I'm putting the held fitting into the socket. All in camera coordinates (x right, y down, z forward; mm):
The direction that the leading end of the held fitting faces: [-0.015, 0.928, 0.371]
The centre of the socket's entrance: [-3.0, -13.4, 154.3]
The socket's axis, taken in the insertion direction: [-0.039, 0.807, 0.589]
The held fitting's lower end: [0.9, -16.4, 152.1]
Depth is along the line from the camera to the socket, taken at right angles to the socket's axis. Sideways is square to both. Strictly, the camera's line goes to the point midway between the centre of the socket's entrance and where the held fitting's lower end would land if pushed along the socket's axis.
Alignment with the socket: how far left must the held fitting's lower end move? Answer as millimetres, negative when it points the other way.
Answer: 3.7
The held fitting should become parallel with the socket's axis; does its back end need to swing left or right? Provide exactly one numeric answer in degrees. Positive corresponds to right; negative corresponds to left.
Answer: 2
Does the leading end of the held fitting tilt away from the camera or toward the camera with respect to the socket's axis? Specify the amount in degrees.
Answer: Toward, 14°
